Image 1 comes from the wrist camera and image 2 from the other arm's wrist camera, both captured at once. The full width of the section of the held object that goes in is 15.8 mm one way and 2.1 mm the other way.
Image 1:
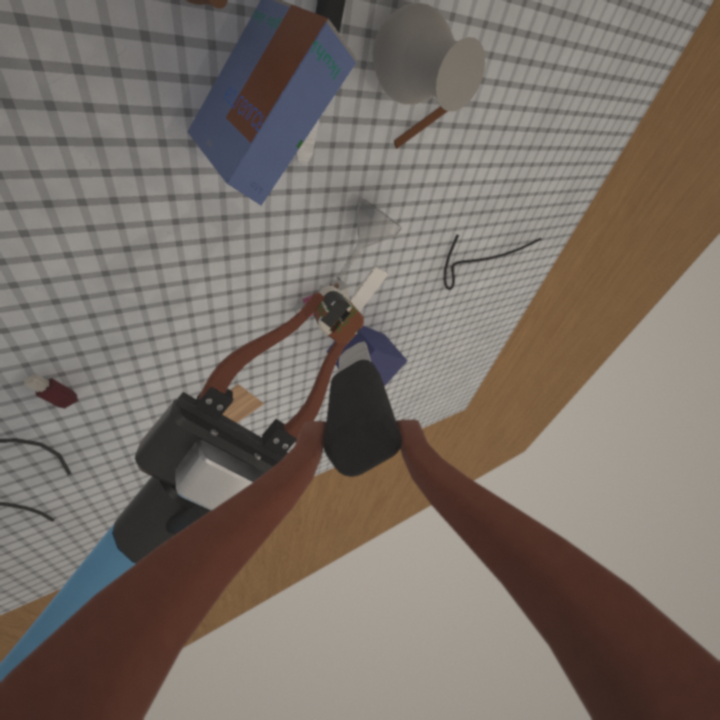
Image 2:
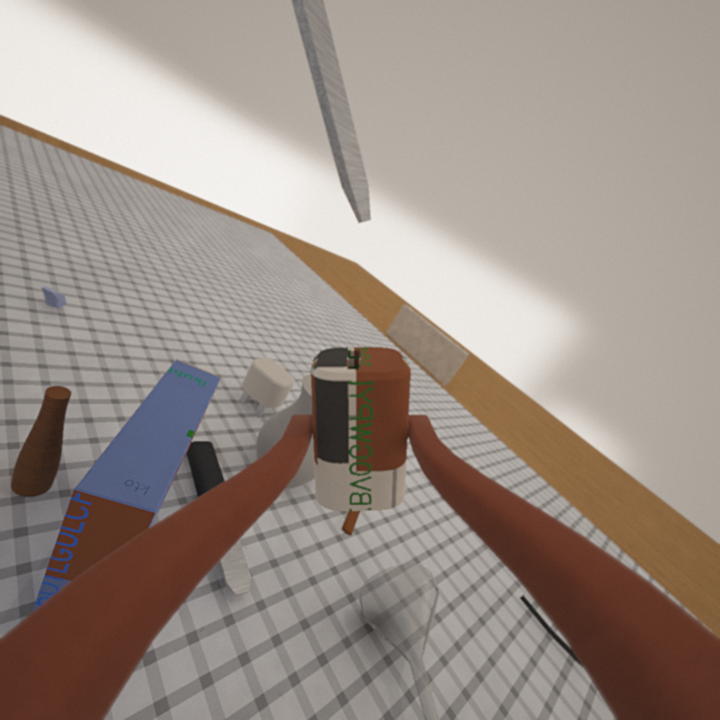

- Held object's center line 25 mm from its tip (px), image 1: (353, 358)
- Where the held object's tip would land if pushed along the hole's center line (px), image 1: (340, 327)

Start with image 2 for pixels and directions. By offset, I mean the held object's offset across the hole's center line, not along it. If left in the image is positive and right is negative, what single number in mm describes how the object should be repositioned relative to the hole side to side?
+2.7 mm

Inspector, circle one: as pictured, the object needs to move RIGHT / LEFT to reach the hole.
Left

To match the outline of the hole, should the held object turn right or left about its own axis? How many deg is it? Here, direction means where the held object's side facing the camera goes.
18° right

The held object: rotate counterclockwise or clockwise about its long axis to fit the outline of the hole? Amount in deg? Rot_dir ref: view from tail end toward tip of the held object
18° counterclockwise
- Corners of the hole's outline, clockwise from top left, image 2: (348, 349), (358, 349), (361, 369), (348, 369)

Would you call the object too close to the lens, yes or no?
Yes
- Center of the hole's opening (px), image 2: (354, 358)
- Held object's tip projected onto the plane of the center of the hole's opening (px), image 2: (364, 361)

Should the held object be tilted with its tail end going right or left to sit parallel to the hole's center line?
Right

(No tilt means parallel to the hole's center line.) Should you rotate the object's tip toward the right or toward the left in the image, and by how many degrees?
Toward the left, 16°
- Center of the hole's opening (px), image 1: (339, 321)

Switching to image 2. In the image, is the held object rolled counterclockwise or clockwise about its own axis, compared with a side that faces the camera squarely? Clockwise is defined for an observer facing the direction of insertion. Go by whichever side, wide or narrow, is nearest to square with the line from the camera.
Clockwise
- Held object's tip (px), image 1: (352, 347)
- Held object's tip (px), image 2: (365, 222)
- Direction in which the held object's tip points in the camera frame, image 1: [-0.04, -0.24, 0.97]
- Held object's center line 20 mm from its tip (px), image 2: (341, 129)
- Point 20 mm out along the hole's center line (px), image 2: (353, 284)
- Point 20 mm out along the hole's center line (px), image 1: (346, 332)
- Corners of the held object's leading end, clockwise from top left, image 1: (345, 350), (358, 343), (359, 344), (346, 352)

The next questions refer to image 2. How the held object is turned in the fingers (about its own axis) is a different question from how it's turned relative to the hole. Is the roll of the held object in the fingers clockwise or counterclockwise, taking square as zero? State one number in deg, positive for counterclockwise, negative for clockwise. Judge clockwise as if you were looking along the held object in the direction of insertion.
30

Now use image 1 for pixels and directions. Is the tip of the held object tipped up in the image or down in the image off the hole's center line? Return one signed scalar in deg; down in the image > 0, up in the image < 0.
10
